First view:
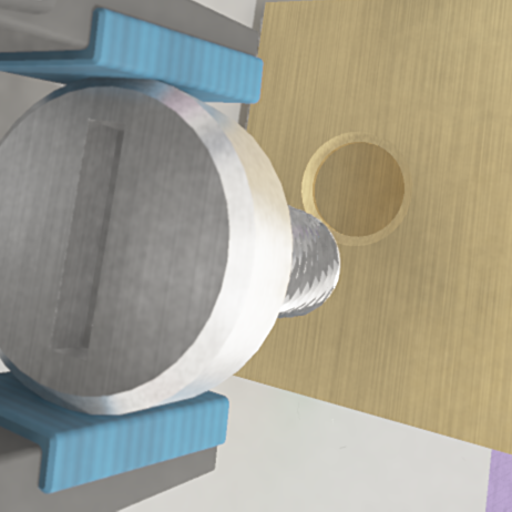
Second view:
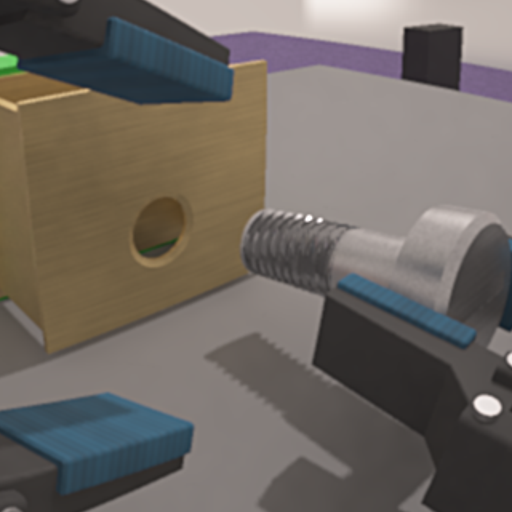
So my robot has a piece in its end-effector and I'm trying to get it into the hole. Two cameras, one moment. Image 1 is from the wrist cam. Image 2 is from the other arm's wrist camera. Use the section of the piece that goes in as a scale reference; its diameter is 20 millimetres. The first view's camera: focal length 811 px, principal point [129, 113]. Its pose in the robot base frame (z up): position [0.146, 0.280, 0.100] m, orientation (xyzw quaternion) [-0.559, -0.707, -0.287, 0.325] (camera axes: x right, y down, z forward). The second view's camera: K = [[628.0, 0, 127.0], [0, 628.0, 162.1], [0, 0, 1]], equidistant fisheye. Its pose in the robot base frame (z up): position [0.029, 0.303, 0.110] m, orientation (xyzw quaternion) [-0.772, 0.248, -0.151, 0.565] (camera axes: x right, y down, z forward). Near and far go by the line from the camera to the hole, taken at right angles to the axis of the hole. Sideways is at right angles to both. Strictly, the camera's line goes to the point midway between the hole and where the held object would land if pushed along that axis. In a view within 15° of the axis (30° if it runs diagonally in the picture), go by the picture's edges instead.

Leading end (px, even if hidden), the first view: [289, 261]
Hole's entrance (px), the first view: [354, 187]
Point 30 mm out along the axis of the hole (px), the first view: [290, 164]
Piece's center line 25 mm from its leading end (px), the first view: [238, 255]
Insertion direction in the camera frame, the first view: [0.60, 0.21, 0.77]
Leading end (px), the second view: [262, 241]
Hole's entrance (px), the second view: [162, 229]
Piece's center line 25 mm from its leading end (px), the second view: [329, 259]
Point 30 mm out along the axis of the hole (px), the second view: [229, 265]
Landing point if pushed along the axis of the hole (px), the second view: [206, 215]
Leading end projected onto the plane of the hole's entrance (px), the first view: [344, 270]

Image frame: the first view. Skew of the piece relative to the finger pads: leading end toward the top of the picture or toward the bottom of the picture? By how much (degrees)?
5° down

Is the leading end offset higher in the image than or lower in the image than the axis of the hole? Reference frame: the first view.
Lower

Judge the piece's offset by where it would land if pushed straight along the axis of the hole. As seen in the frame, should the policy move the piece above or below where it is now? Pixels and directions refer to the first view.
Above

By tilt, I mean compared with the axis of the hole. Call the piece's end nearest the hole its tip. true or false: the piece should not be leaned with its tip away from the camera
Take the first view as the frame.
true

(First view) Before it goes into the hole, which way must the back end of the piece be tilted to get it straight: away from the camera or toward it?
The back end must be tilted 8° away from the camera.

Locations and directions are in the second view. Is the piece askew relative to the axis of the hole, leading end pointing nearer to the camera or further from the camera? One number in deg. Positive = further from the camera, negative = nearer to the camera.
4

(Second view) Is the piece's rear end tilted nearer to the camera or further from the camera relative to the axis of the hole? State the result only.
Nearer
